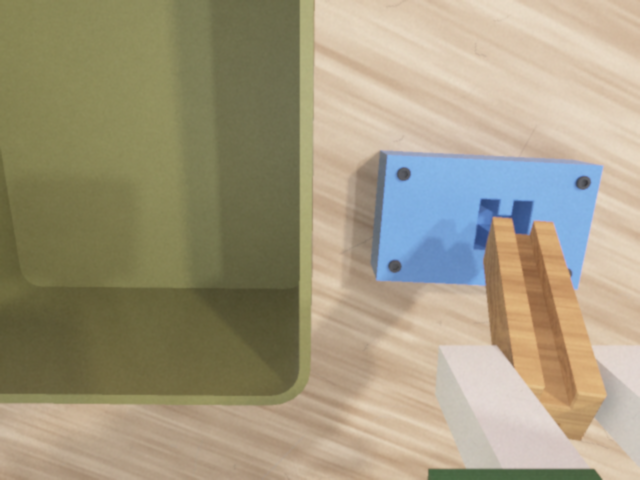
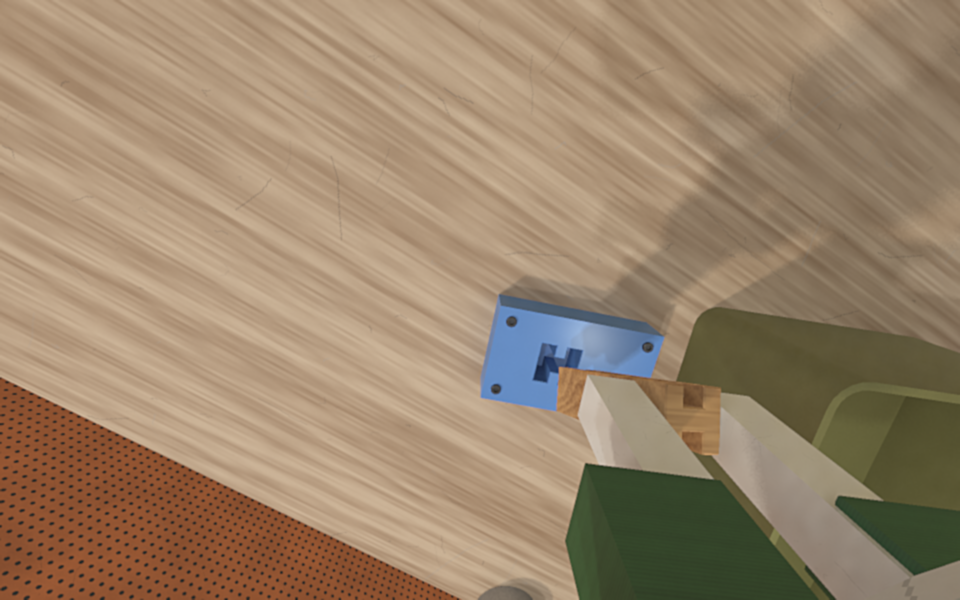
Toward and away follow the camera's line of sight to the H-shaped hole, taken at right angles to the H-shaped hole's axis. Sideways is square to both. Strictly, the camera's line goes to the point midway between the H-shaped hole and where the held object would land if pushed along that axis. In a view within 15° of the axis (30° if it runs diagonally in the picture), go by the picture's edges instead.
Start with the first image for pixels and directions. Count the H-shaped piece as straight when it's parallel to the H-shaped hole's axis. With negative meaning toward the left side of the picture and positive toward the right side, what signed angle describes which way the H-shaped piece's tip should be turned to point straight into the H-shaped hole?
-12°
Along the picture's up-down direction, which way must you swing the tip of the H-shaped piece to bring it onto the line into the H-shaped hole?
Downward
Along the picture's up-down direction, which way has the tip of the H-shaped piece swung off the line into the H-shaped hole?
Upward
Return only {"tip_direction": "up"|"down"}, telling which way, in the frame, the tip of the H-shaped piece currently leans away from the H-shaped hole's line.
{"tip_direction": "up"}
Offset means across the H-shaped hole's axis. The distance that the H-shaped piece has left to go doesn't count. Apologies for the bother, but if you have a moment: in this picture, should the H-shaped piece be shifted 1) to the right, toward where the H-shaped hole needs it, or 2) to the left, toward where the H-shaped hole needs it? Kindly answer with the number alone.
1
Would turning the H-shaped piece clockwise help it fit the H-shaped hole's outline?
Yes.
